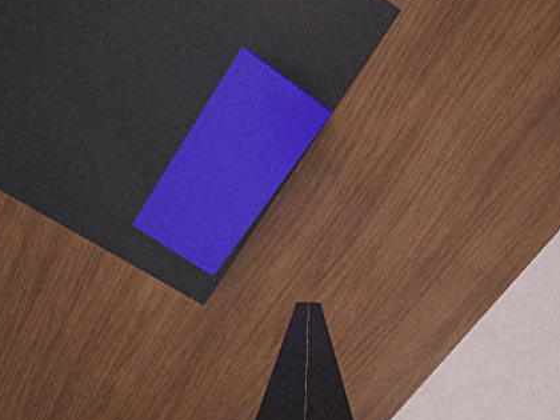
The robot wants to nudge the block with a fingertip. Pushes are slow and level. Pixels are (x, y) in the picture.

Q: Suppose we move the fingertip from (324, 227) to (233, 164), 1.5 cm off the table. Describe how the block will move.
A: It slides along with almost no turn.
